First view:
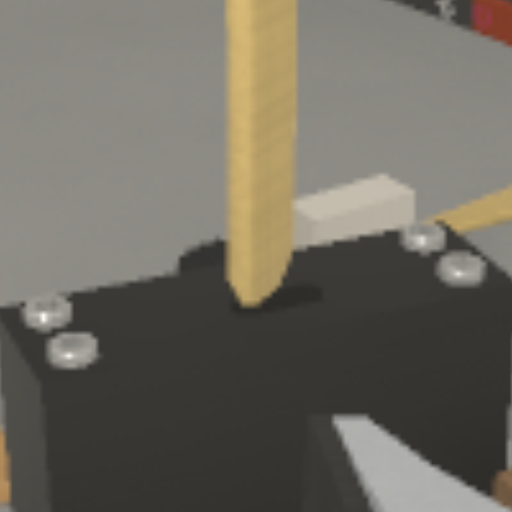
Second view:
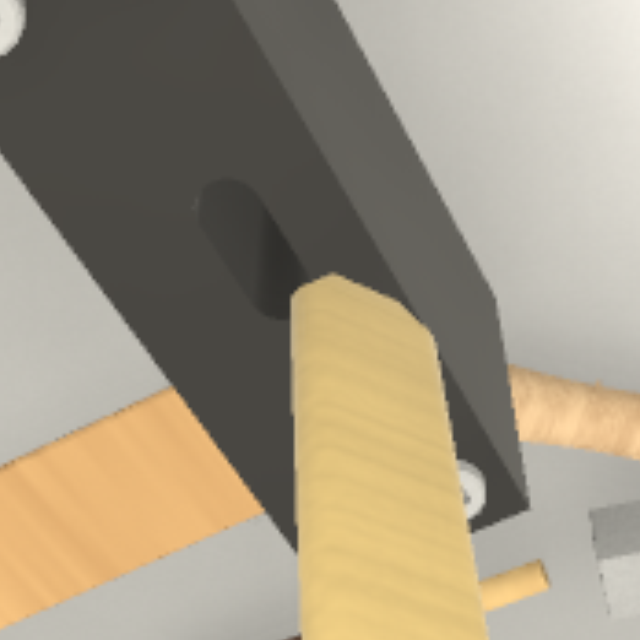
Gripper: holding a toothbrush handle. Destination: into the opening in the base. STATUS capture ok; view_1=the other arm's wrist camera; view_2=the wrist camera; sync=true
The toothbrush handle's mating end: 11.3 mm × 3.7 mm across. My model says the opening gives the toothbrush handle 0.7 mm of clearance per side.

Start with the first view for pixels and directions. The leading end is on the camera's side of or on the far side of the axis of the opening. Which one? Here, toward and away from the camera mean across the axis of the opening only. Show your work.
The first view: leading end at (260, 292), opening at (276, 299)
The second view: leading end at (360, 300), opening at (255, 251)
Let g be the gap along the axis, d the offset away from the first view's camera, and s the offset to the right in the first view
s ≈ -1.9 mm
In the first view it looks 0.8 mm out along the axis: 0.89 g + 0.46 d = 0.8
In the second view it looks 7.9 mm across the axis (right is positive): -0.98 d - 0.2 s = 7.9
Solving: g = 4.9 mm, d = -7.7 mm
Answer: camera's side

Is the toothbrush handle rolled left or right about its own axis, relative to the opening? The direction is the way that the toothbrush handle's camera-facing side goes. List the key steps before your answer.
Across its leading end, its midline runs from (252, 290) to (268, 295)
Matched to the opening, that would run from (256, 288) to (264, 297)
So it's rolled about 35° right
Answer: right

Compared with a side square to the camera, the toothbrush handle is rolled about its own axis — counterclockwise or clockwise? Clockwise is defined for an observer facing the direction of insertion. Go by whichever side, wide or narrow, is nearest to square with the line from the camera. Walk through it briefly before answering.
Across its leading end, its midline runs from (252, 290) to (268, 295)
Square to the camera, that would run from (250, 292) to (269, 292)
So it's rolled about 31° clockwise
Answer: clockwise

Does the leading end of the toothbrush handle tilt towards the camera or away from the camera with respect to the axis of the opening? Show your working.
If it were straight, the toothbrush handle would be seen about 63° from end-on
It's seen about 60° from end-on
Its tail end leans 63 - 60 = 3° towards the camera, so its leading end points away from the camera
Answer: away
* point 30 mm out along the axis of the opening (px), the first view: (273, 67)
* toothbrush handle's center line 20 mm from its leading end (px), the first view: (261, 136)
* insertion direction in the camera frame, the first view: [0.06, 0.89, 0.46]
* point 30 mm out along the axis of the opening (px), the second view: (236, 491)
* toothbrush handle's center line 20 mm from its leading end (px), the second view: (377, 451)
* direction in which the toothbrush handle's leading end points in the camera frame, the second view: [-0.14, -0.61, 0.78]
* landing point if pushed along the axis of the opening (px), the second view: (359, 267)
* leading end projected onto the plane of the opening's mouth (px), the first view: (260, 329)
